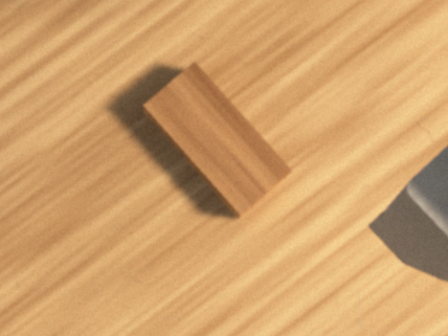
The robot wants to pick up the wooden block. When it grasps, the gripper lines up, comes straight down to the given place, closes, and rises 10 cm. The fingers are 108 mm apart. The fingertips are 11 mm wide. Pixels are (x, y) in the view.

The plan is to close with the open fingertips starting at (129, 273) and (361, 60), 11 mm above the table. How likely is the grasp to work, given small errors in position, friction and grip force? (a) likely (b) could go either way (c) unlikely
b
